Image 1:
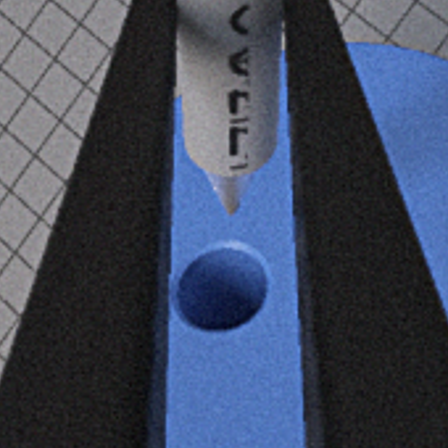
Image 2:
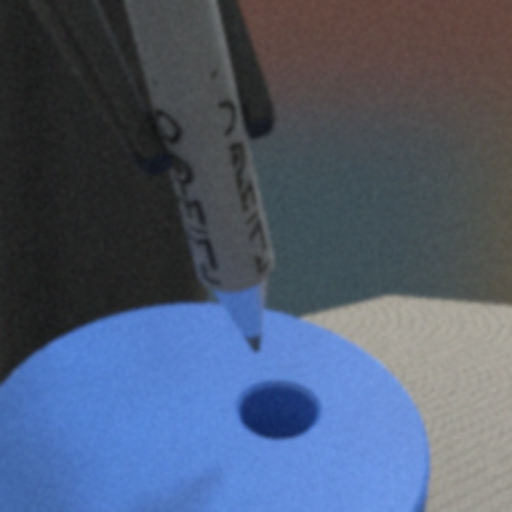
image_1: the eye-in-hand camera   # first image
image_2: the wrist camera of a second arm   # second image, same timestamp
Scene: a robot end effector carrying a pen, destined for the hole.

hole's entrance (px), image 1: (221, 286)
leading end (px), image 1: (231, 211)
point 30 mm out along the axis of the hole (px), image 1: (160, 142)
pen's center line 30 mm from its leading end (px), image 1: (230, 44)
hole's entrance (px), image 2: (278, 409)
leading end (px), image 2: (256, 350)
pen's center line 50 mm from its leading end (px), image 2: (177, 26)
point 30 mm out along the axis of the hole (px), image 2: (282, 233)
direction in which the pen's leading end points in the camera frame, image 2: [0.15, 0.65, 0.74]
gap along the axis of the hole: 13.1 mm
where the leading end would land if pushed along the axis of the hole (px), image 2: (255, 423)
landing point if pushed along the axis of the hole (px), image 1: (253, 270)
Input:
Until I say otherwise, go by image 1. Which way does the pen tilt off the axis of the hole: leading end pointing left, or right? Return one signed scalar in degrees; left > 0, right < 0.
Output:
10
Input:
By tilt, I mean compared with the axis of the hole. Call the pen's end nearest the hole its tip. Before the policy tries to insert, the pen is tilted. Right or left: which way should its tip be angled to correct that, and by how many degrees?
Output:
Right, 10 degrees
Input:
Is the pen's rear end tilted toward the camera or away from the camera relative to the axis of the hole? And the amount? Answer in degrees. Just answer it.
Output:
toward, 4°
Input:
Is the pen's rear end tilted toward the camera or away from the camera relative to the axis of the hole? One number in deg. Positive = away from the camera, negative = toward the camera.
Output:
-4
